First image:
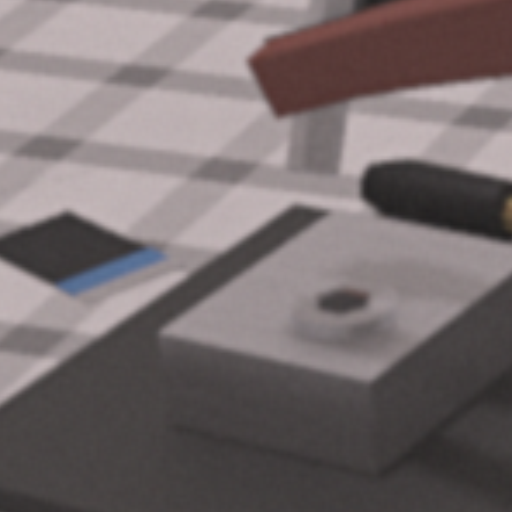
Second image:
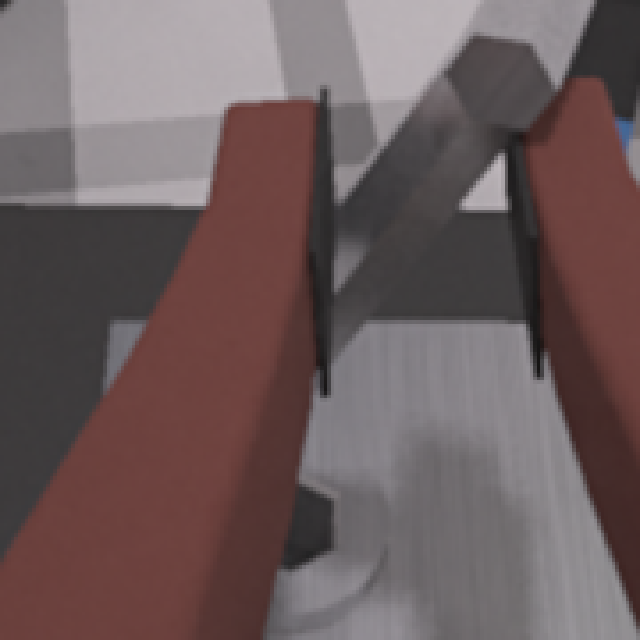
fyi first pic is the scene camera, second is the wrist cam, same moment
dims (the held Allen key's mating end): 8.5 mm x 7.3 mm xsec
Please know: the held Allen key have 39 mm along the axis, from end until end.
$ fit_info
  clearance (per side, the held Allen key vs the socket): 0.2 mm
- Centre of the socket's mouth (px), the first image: (342, 300)
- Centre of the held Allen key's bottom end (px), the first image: (311, 173)
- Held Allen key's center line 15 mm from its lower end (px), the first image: (325, 76)
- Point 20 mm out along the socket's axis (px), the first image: (333, 183)
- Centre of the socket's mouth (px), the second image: (291, 520)
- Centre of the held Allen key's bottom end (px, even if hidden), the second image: (295, 332)
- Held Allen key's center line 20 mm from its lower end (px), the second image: (415, 178)
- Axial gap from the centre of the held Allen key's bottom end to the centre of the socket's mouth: 21.3 mm
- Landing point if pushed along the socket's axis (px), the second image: (284, 484)
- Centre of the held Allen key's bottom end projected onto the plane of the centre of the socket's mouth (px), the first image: (321, 298)
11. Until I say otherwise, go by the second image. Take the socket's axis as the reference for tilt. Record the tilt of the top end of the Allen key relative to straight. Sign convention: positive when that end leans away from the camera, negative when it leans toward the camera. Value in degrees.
3°
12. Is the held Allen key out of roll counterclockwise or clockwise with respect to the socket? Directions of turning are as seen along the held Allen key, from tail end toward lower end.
Clockwise
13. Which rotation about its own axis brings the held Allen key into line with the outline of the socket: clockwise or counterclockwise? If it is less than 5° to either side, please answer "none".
Counterclockwise
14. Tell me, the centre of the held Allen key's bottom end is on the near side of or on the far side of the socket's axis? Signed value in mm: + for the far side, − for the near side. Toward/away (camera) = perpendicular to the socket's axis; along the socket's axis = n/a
3.4
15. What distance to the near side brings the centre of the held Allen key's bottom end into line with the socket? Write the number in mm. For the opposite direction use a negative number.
3.4
